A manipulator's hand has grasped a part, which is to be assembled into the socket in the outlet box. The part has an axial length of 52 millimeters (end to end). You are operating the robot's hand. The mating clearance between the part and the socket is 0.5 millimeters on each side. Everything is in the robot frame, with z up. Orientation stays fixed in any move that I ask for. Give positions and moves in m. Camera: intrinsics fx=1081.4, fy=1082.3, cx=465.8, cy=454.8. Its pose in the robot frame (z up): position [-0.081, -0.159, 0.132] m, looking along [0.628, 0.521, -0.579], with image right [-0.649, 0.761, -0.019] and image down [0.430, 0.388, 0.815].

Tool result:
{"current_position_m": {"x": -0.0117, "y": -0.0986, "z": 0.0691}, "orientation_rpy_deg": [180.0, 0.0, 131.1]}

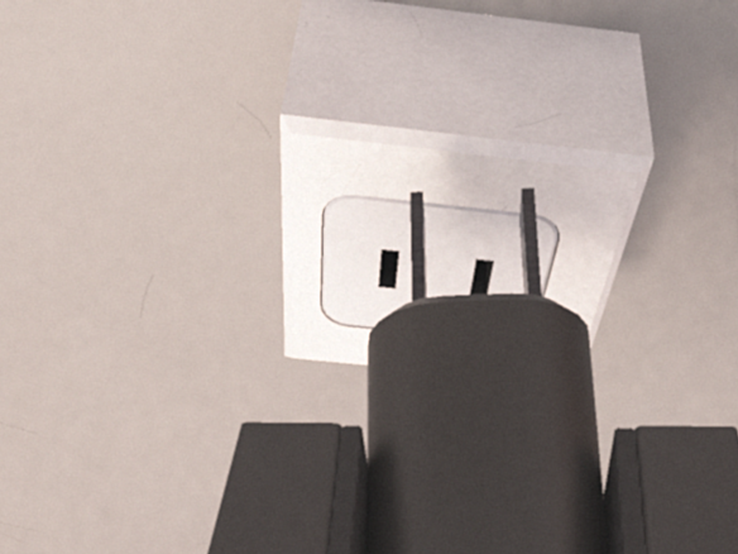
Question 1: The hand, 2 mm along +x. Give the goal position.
{"x": -0.0097, "y": -0.0986, "z": 0.0691}
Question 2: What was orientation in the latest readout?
[180.0, 0.0, 131.1]
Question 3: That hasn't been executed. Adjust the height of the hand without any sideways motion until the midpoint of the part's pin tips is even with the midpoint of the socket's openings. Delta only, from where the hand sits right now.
{"x": 0.0000, "y": 0.0000, "z": -0.0082}
